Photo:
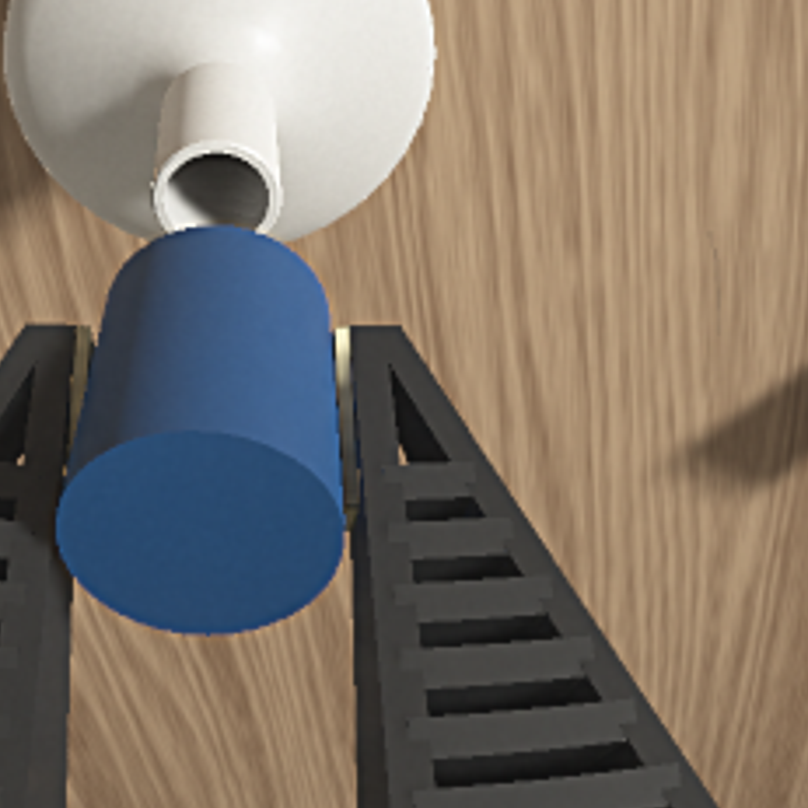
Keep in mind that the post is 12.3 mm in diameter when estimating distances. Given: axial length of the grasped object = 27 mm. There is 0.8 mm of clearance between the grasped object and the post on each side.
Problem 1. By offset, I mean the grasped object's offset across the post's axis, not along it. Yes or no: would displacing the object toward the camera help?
Yes
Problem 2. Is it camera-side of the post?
No.
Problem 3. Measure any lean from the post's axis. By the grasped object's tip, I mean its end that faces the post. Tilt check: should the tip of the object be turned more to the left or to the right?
left
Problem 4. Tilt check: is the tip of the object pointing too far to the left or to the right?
right
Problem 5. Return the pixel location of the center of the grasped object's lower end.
x=217, y=321
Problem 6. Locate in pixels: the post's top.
x=216, y=199
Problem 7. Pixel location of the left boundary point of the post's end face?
x=151, y=198
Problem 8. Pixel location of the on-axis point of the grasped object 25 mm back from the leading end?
x=200, y=525
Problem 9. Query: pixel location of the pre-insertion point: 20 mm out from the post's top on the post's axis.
x=214, y=319
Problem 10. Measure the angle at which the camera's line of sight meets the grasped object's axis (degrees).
33°
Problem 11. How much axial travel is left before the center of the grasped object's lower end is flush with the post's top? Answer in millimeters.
18.0 mm
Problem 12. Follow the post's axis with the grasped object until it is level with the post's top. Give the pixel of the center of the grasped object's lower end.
x=218, y=214
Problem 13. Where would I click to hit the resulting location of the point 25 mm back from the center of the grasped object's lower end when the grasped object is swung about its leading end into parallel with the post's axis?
x=214, y=533
